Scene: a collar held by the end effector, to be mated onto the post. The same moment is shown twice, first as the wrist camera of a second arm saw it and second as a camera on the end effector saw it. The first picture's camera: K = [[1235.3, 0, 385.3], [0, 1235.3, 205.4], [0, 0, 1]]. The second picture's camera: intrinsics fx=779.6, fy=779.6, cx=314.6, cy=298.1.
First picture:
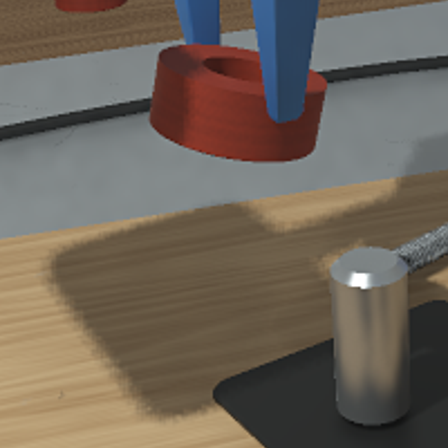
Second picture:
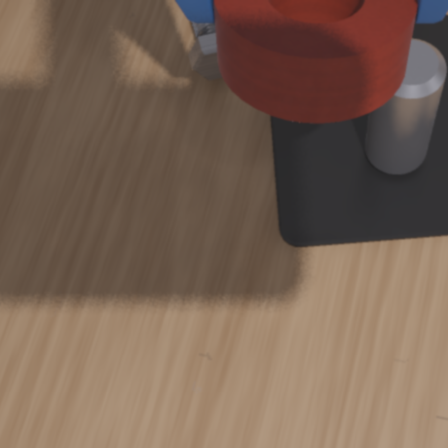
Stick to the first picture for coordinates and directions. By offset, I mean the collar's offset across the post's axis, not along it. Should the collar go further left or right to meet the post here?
right
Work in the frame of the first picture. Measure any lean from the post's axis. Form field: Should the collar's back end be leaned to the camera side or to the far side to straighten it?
The back end should be leaned 4° to the camera side.
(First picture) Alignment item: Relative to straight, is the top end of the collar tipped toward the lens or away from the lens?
The top end is tipped 4° away from the lens.
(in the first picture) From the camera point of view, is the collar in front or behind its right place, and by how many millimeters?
Behind, 11.5 mm
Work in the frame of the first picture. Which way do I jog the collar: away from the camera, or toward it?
toward
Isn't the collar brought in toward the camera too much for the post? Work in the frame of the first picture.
No
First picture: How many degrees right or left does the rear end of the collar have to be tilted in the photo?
14° left.
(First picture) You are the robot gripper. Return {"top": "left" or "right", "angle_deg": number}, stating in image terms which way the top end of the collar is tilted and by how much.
{"top": "right", "angle_deg": 14}
